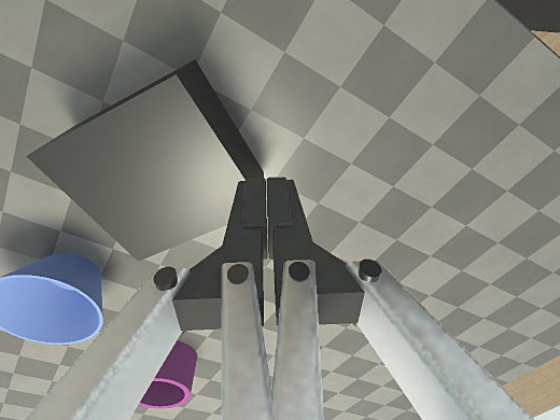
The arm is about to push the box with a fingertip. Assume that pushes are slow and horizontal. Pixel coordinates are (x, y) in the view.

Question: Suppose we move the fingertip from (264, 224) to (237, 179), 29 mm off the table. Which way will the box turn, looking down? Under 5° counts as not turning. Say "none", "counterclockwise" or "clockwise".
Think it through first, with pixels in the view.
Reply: In the view, it goes mostly up.
The center of mass is at (165, 165).
The push's line passes right of the center of mass.
Pushing up, right of the center of mass, turns it counterclockwise.
Answer: counterclockwise
